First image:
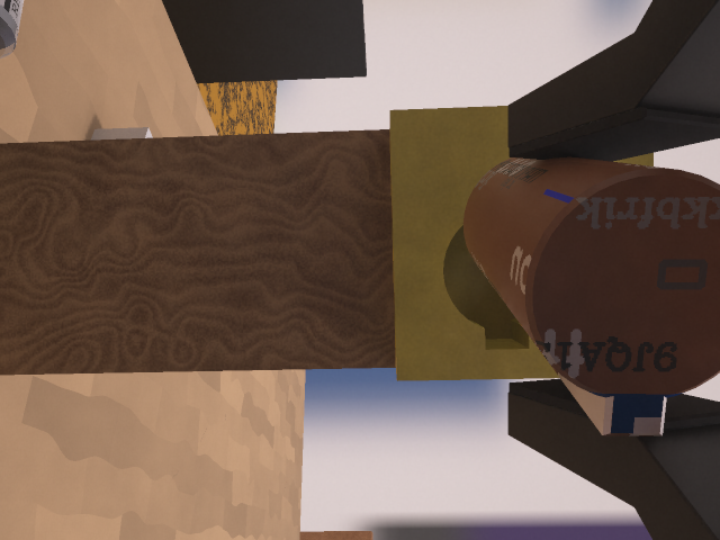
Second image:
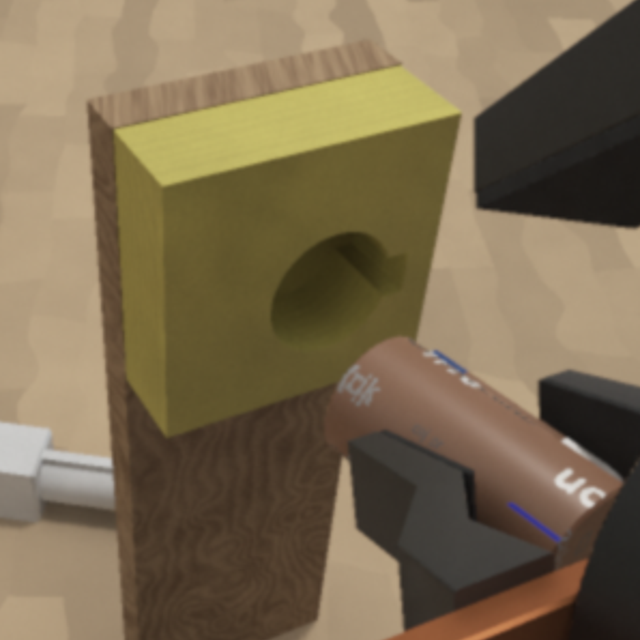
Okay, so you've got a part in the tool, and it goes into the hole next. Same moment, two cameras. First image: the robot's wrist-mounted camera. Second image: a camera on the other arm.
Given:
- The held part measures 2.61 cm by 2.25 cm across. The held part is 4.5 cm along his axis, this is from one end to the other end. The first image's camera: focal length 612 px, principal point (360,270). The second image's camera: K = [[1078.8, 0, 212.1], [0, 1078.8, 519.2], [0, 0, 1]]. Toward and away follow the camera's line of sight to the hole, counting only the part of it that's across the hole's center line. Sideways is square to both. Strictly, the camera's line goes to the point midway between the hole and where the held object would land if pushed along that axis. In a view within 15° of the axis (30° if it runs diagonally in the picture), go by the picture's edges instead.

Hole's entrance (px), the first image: (505,270)
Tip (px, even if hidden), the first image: (531,222)
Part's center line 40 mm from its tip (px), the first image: (627,278)
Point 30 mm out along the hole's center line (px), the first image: (541,270)
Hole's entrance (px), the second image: (331,293)
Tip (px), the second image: (370,393)
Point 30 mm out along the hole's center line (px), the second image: (421,389)
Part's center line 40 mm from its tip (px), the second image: (557,531)
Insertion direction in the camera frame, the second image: [-0.45, -0.67, 0.59]
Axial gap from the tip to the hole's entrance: 26.6 mm
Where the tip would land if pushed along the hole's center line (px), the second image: (293,307)
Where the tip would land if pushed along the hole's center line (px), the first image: (501,232)
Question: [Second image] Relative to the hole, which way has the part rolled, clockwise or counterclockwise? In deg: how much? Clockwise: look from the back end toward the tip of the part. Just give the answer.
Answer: Clockwise, 2°
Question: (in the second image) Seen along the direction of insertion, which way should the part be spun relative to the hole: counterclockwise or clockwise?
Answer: It should be spun counterclockwise.
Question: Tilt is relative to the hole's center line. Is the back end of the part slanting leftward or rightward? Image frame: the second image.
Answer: It slants rightward.
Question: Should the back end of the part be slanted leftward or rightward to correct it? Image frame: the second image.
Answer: It should be slanted leftward.
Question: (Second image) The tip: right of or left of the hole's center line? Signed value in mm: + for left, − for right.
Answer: 6.7
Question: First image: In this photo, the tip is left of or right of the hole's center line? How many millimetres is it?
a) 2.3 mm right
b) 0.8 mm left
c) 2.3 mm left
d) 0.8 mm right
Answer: b
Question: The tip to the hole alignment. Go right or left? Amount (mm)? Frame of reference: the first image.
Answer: Right, 0.8 mm
